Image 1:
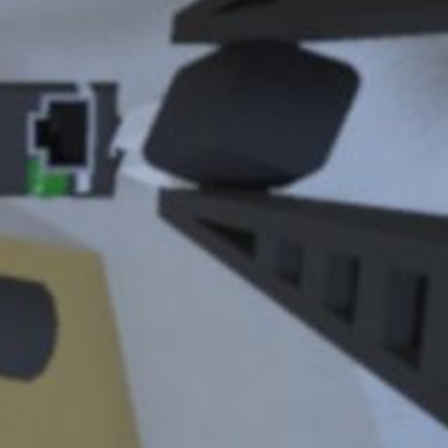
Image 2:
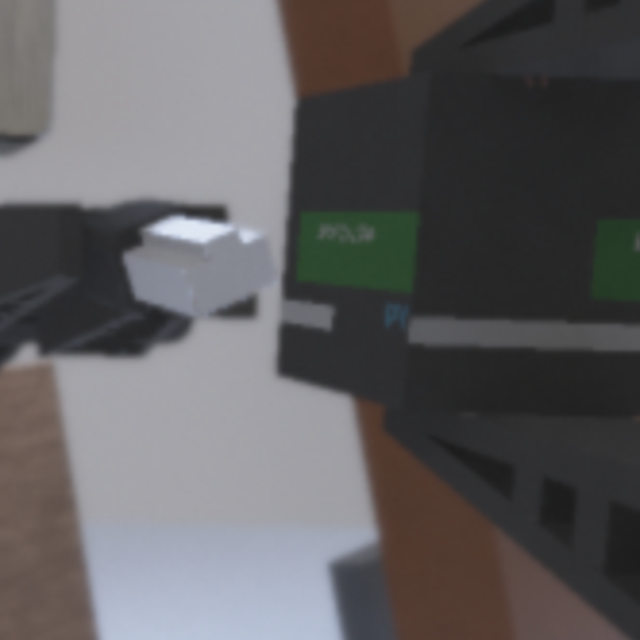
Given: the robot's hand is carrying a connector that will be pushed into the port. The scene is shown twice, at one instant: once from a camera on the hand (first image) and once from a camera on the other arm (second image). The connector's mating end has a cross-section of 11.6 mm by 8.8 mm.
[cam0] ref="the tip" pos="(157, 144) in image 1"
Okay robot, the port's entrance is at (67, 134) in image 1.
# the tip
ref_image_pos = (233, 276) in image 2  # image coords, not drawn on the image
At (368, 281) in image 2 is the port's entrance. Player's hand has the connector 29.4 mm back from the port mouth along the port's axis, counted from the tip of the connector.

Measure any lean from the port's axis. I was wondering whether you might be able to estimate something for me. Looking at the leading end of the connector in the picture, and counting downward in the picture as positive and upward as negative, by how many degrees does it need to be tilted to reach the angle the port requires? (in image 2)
-4°

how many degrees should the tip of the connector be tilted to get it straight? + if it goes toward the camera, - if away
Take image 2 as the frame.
+8°

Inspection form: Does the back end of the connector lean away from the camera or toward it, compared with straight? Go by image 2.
The back end leans 8° toward the camera.

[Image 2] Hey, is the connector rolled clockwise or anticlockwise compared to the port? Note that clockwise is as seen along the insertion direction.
clockwise

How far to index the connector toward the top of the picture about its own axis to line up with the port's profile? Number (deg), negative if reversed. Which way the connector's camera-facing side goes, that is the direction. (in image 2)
+23

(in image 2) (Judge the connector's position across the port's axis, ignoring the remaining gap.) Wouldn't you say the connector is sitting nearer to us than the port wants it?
No

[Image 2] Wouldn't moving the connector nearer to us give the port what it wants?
Yes

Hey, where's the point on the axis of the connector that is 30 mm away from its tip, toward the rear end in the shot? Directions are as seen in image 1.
(275, 108)

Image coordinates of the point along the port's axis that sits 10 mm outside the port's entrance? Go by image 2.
(310, 275)

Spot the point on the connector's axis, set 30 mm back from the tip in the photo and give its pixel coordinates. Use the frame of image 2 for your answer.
(110, 247)

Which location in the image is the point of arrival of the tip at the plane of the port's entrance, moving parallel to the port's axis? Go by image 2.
(384, 292)

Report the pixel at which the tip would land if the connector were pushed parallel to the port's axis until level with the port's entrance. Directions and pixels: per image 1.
(73, 142)
